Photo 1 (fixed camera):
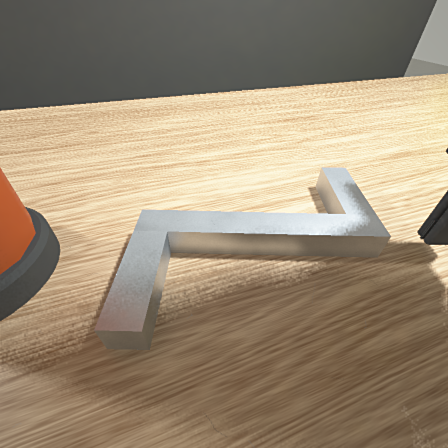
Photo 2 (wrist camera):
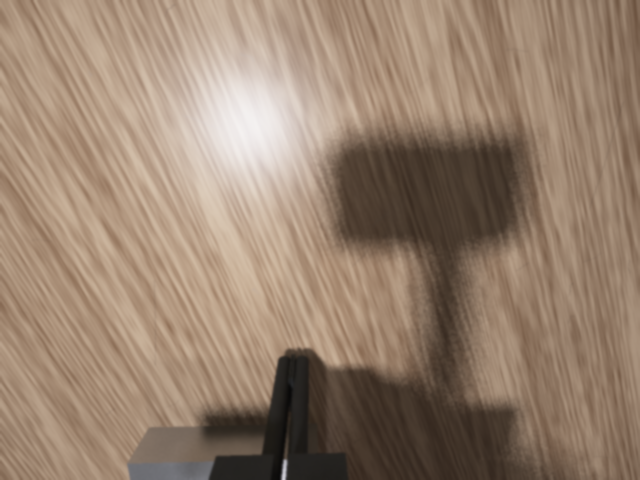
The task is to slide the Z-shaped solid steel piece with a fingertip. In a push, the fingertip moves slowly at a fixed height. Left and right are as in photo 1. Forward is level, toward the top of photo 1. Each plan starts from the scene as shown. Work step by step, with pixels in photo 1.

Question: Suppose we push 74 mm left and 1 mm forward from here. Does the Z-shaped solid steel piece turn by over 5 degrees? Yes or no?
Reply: Center of mass: [259, 233]
Path: [431, 238] to [321, 236]
The line of the push goes through the center of mass.
That leaves almost no lever to turn it.
Answer: No

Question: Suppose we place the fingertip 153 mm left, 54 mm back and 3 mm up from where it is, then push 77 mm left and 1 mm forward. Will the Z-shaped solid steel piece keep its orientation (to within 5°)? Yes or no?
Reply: Center of mass: [259, 233]
Path: [197, 308] to [44, 304]
Looking along the push, its line passes 56 mm left of the center of mass.
Pushing on the left turns it clockwise.
Answer: No
